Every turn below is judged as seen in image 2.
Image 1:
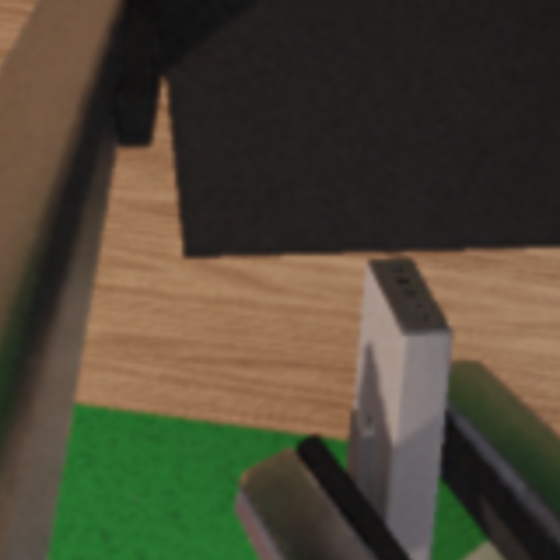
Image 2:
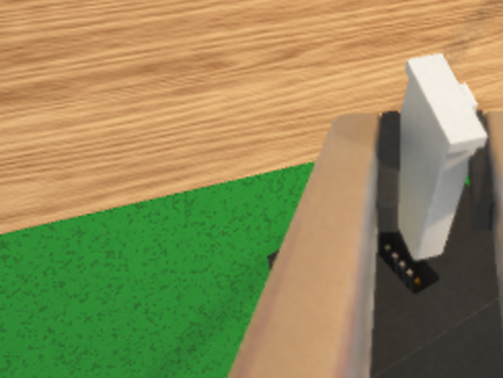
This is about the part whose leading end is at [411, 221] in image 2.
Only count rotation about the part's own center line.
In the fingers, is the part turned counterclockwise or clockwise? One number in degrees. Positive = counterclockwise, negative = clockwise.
22

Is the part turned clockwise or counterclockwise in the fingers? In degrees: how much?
counterclockwise, 22°
